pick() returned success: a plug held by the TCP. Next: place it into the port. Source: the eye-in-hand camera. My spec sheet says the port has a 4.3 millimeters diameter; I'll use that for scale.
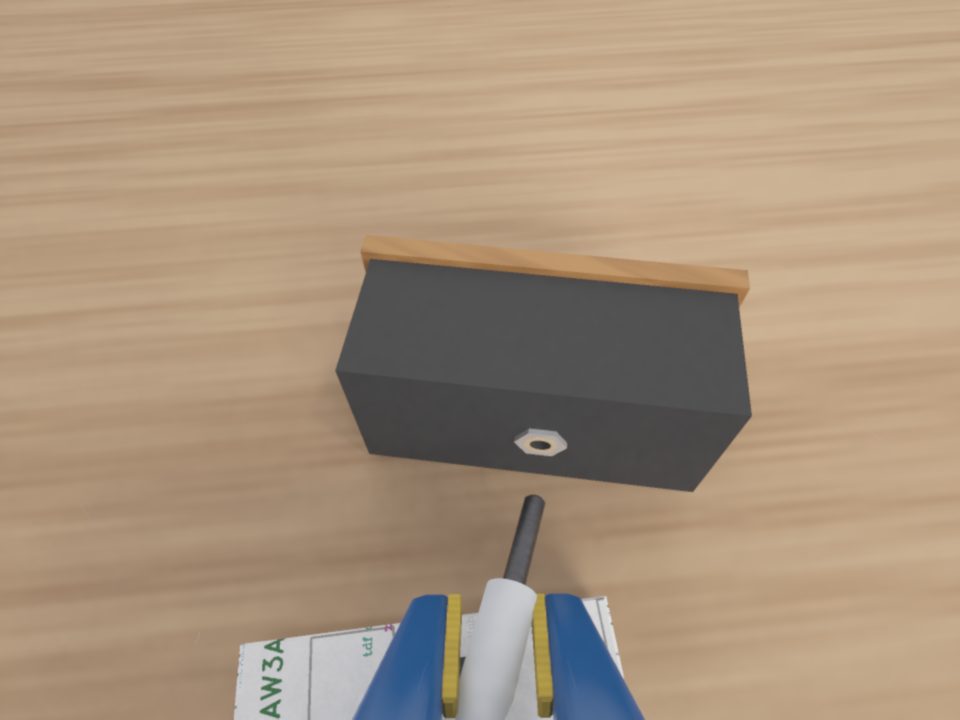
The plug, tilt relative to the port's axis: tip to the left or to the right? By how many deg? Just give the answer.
Right, 8°
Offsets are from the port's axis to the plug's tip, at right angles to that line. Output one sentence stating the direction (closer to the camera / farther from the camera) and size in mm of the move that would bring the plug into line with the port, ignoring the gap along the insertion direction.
Move it 2.1 mm farther from the camera.
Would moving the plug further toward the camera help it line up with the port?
No
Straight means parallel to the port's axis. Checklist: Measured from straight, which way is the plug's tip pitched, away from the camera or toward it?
The tip is pitched 10° away from the camera.
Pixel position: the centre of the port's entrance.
(540, 445)
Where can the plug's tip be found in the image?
(535, 498)
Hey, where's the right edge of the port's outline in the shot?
(551, 446)
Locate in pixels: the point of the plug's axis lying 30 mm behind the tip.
(492, 665)
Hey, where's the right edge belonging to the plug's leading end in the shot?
(542, 500)
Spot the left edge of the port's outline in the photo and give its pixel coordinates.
(529, 444)
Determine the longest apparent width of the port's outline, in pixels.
22 px
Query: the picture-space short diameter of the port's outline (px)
9 px
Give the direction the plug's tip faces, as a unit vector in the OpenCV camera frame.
[0.27, -0.72, 0.64]
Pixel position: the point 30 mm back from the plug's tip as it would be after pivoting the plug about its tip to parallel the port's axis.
(519, 677)
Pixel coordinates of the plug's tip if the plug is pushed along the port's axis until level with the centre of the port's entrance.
(540, 440)
